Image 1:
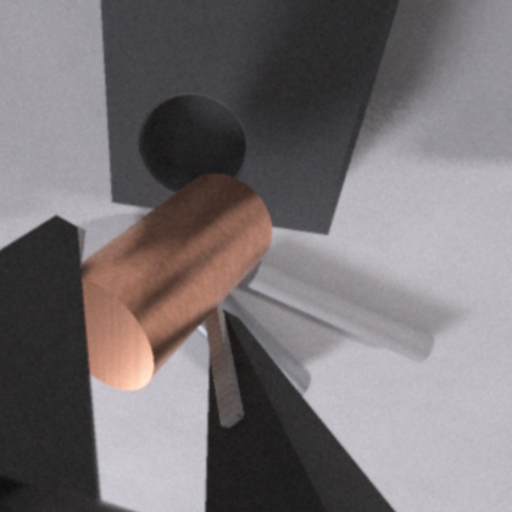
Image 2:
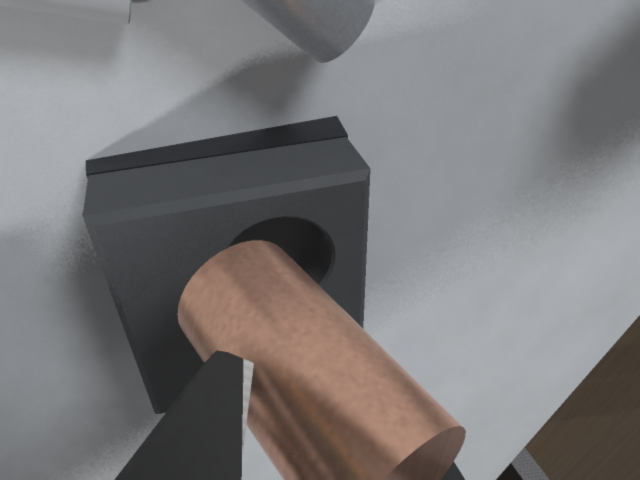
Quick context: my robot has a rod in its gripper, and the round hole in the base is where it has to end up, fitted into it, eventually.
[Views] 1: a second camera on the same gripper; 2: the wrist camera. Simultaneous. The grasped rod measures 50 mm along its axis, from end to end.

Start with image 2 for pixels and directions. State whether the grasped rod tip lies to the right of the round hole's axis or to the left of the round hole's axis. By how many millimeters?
Left, 10.7 mm
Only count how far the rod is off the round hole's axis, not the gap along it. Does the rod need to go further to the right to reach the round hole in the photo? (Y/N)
Y
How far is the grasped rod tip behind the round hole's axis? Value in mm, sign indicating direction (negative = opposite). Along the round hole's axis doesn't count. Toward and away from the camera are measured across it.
-11.2
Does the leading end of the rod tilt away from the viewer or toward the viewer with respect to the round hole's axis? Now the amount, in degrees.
Toward, 7°
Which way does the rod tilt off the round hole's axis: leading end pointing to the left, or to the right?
Left
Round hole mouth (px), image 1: (192, 148)
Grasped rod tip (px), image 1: (223, 223)
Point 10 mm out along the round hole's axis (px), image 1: (184, 167)
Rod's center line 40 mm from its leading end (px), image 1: (127, 308)
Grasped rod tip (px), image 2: (237, 293)
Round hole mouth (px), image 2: (279, 266)
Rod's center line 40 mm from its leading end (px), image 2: (361, 442)
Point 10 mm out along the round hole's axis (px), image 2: (288, 292)
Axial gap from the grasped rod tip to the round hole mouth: 17.6 mm
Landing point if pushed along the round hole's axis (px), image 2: (225, 244)
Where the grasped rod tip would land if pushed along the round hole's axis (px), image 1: (233, 186)
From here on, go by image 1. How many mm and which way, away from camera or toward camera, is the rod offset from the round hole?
7.1 mm away from the camera.
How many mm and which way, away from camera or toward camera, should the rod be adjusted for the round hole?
7.1 mm toward the camera.
